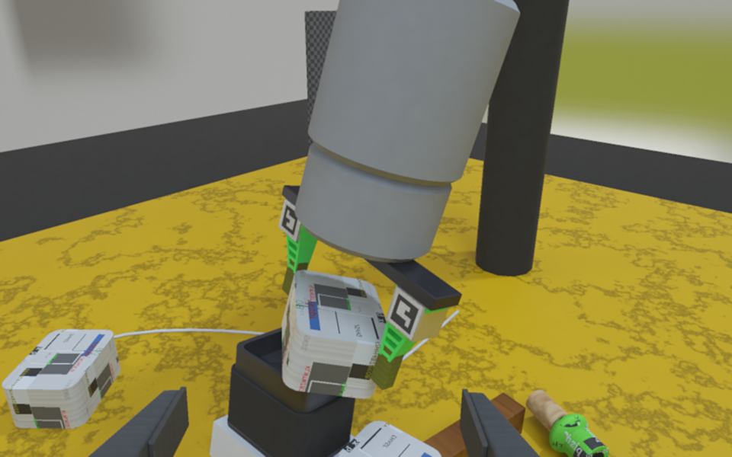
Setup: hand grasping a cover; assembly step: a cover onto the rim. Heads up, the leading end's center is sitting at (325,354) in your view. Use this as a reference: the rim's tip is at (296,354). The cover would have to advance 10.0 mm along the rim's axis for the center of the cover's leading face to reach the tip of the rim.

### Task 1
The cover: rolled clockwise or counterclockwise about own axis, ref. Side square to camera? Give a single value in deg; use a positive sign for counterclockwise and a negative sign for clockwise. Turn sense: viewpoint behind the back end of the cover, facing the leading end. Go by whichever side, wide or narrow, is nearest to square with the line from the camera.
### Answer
15

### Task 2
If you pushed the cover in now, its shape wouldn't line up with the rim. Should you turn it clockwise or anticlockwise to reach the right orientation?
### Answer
Turn it anticlockwise.

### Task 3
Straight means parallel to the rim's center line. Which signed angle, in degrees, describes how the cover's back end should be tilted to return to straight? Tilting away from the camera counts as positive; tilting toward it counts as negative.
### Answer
+6°

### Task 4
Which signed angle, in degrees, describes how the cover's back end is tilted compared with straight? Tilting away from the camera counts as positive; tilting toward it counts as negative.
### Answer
-6°

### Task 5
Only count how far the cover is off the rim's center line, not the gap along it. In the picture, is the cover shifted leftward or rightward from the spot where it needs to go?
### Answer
It's shifted rightward.

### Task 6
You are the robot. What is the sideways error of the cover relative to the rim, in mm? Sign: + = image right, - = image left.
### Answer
+14.9 mm

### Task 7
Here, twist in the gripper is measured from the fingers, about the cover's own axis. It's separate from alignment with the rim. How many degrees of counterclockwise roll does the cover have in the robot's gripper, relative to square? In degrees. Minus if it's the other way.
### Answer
-31

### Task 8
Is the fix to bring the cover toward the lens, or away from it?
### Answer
Away from the lens, 15.1 mm.

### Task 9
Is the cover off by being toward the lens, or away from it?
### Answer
Toward the lens, 15.1 mm.

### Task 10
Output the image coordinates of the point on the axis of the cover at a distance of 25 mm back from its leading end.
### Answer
(337,312)

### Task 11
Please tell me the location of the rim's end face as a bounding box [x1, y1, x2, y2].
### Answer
[231, 324, 361, 392]

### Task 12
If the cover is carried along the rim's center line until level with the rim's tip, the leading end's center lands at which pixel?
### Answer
(323,372)

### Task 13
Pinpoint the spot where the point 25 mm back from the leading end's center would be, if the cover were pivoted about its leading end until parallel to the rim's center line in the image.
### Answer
(330,308)
